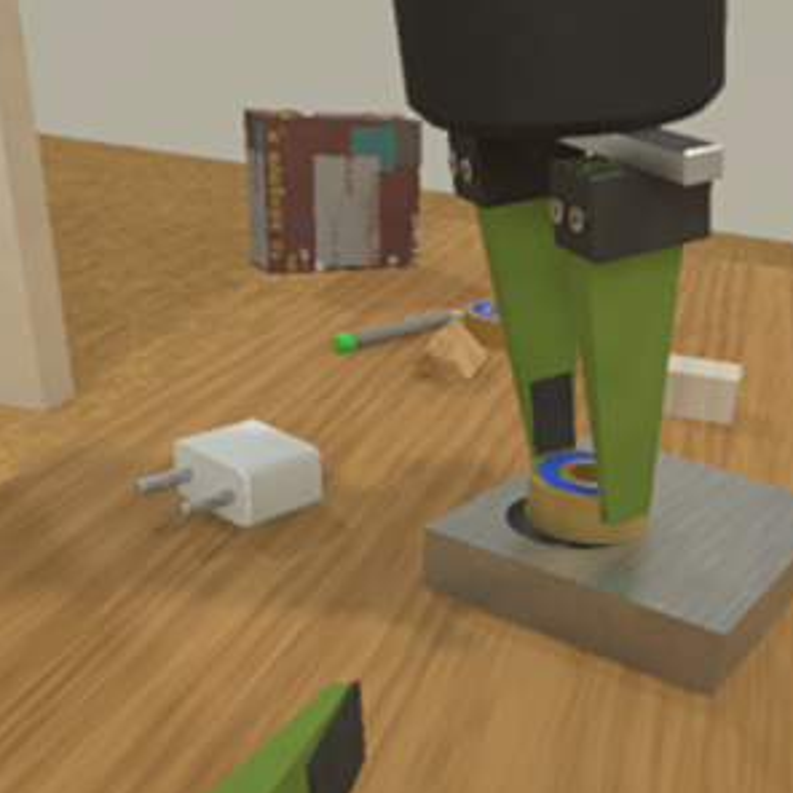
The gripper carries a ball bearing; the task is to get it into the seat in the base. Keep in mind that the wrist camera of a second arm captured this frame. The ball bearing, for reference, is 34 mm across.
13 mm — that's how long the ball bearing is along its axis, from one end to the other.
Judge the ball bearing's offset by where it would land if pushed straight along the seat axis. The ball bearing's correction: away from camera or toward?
Toward the camera.
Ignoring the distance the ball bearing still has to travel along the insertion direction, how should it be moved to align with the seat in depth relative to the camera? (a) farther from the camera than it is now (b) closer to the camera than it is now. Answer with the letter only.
b
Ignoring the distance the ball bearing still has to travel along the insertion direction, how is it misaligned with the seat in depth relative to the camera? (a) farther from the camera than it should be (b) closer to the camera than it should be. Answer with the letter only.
a
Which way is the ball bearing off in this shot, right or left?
It's off to the right.
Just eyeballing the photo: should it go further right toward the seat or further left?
It should go further left.
